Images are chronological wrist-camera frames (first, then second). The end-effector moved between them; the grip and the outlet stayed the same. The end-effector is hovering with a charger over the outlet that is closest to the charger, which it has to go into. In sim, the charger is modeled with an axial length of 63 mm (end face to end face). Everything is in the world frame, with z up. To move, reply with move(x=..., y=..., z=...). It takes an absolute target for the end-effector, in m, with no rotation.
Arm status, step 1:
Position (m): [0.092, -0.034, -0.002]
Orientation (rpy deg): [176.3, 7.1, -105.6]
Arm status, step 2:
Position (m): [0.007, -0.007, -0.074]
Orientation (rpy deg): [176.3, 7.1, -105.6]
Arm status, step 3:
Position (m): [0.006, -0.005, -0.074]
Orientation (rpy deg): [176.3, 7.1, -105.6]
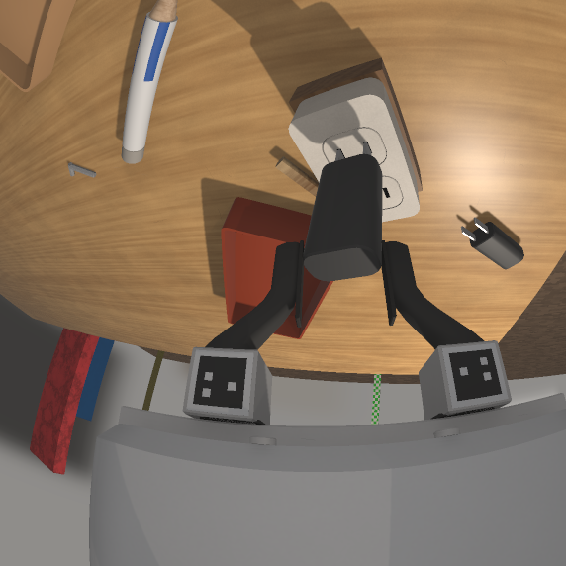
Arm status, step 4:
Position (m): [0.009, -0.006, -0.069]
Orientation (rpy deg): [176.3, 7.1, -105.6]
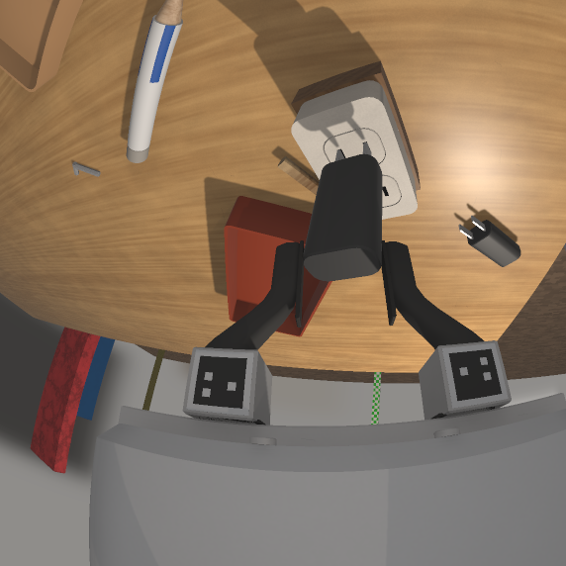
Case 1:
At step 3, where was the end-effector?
[0.006, -0.005, -0.074]

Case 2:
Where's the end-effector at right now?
[0.009, -0.006, -0.069]
